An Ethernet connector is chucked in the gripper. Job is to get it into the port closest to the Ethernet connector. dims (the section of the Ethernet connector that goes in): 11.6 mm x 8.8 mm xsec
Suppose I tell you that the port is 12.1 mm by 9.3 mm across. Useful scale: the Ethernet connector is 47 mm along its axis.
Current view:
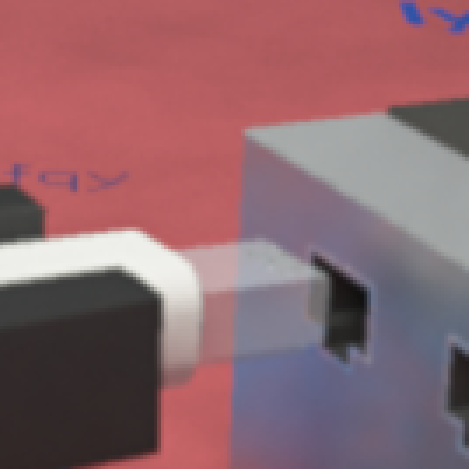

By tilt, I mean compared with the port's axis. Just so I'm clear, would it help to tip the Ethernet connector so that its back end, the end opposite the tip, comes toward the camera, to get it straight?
No

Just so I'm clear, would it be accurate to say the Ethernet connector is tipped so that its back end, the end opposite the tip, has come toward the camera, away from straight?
Yes

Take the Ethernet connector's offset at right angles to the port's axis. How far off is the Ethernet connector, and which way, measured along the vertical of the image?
1.9 mm toward the top

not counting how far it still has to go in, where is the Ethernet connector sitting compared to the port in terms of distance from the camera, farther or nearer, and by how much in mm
nearer, 2.5 mm

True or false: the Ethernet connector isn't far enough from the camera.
True

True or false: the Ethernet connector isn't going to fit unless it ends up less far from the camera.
False
